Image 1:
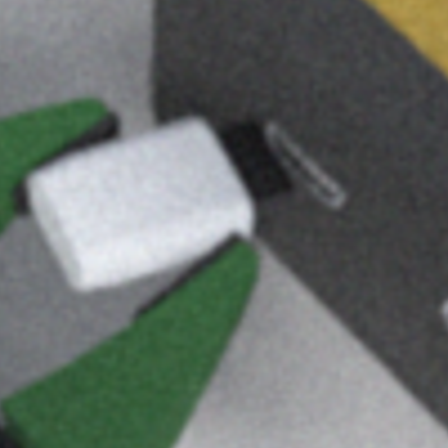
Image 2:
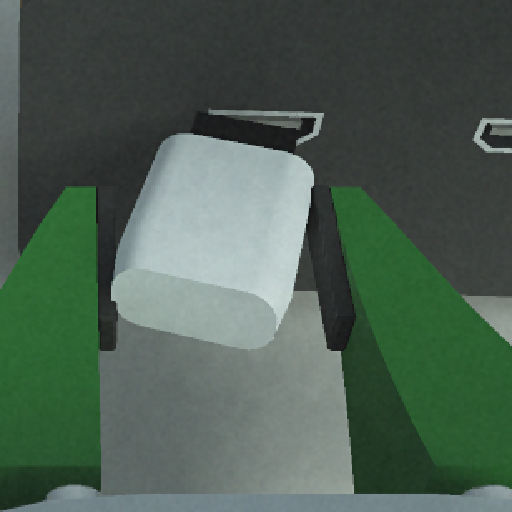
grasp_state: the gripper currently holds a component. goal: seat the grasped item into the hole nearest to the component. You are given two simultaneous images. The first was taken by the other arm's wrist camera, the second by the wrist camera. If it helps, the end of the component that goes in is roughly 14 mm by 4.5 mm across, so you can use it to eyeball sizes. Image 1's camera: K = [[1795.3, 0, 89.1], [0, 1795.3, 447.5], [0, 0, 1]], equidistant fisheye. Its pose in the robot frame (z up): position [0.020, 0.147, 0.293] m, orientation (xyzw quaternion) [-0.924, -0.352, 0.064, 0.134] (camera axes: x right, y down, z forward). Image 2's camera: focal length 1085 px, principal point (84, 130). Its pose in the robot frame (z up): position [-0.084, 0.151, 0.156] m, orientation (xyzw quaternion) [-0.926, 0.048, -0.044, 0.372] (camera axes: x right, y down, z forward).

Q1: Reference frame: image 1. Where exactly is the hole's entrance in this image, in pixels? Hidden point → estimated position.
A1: (304, 168)

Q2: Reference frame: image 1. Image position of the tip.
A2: (274, 160)

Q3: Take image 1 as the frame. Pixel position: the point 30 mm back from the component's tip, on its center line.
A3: (95, 218)

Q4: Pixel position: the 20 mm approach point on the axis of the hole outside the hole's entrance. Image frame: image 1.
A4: (207, 247)

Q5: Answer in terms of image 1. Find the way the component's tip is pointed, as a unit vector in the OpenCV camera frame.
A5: [0.90, -0.33, 0.27]

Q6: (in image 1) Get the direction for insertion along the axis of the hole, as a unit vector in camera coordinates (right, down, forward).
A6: [0.75, -0.63, 0.17]

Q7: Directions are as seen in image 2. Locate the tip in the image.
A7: (246, 133)

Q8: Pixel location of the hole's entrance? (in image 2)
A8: (262, 128)

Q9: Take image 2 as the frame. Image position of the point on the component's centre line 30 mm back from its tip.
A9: (203, 272)

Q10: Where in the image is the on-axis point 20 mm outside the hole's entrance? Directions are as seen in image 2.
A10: (280, 238)

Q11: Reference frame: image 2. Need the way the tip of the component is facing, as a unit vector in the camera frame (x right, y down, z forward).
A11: [0.28, -0.54, 0.79]

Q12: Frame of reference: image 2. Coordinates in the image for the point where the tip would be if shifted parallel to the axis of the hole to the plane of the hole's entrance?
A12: (243, 115)

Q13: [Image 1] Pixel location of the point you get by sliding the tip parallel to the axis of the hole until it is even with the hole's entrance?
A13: (291, 147)

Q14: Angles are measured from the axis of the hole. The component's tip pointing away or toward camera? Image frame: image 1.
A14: away

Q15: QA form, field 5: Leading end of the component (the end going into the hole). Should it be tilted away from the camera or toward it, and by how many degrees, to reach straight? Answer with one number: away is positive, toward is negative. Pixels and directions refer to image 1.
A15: -5°

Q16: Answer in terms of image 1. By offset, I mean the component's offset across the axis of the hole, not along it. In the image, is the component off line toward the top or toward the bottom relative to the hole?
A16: Toward the top

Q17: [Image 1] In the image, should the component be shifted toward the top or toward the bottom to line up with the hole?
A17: Toward the bottom

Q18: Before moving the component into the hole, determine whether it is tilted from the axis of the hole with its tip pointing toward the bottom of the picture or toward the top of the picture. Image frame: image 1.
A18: down

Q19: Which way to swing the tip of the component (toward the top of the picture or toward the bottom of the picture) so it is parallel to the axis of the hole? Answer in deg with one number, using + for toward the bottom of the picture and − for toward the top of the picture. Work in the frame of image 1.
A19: -19

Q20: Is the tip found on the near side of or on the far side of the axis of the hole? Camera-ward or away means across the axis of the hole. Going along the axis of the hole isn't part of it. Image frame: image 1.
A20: near side

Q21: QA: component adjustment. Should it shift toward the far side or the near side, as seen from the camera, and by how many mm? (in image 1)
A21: Far side, 1.5 mm

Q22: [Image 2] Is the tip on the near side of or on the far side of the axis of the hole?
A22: near side

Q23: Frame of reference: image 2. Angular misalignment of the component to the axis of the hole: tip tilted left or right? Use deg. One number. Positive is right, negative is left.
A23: 14

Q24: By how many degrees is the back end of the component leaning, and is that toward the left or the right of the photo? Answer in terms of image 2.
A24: 14°, toward the left.
